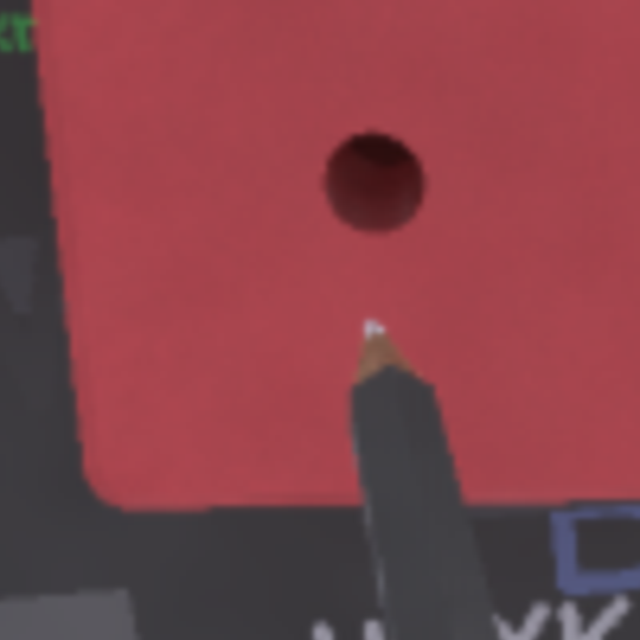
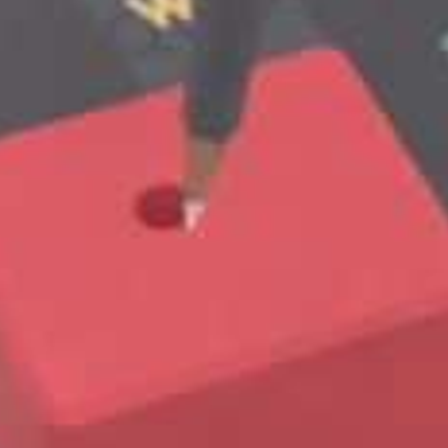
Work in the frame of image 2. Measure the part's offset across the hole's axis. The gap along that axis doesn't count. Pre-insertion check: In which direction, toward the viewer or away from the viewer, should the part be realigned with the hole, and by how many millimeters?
Away from the viewer, 10.4 mm
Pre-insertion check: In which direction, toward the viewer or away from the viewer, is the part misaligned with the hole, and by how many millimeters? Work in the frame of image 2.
Toward the viewer, 10.4 mm
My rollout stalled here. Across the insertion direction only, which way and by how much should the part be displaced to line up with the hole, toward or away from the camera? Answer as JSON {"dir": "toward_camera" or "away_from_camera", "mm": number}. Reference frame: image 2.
{"dir": "away_from_camera", "mm": 10.4}
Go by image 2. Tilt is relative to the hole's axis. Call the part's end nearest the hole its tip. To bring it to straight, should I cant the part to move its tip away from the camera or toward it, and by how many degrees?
Tip toward the camera, 2°
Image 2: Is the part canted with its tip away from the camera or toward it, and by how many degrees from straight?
Tip away from the camera, 2°
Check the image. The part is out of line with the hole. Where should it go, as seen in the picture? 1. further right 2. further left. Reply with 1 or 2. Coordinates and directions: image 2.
2
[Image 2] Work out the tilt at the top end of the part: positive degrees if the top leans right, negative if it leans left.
+8°
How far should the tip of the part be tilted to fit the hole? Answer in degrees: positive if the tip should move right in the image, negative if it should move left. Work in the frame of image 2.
+8°
